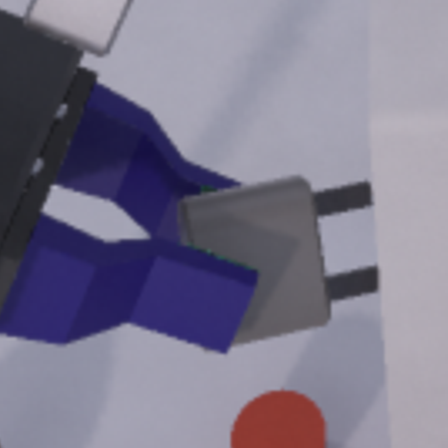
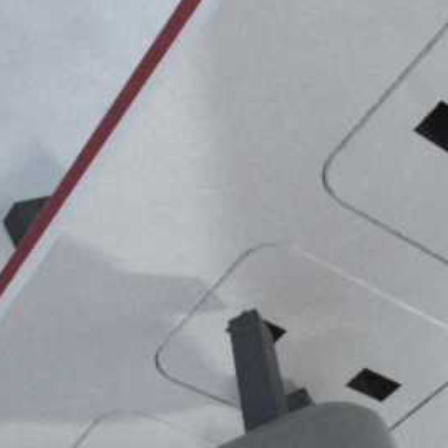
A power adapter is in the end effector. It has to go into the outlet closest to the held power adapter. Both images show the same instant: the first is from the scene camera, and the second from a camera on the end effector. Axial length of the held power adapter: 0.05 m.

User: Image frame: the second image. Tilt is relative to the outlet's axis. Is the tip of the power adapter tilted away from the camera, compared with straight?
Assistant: No
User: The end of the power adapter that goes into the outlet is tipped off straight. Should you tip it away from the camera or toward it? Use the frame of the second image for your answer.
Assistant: away
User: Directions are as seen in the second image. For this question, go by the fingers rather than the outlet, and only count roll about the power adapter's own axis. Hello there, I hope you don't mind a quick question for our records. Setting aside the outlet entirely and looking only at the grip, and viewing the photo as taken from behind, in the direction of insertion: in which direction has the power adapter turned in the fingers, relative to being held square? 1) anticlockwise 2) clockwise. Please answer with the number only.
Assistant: 1
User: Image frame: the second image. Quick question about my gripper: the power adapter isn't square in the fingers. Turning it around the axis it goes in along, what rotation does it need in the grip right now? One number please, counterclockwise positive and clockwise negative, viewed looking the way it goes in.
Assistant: -18°
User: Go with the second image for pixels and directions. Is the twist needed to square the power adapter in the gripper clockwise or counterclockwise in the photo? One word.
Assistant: clockwise
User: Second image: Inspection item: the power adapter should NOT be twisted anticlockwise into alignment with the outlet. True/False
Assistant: False
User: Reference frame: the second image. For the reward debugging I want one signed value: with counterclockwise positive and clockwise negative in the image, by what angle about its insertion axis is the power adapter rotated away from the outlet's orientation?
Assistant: -36°
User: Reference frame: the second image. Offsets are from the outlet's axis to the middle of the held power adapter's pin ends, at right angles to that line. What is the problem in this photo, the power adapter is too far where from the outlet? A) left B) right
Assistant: A
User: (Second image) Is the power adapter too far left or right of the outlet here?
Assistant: left
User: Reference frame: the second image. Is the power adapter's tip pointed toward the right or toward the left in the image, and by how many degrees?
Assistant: Toward the left, 14°
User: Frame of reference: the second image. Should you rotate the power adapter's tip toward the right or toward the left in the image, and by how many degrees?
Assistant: Toward the right, 14°
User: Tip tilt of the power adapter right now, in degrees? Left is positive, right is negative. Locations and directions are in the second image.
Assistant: +14°
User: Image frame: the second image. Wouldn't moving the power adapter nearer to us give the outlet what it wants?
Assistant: No
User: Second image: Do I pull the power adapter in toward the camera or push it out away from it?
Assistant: Push it out away from the camera, 2.1 mm.
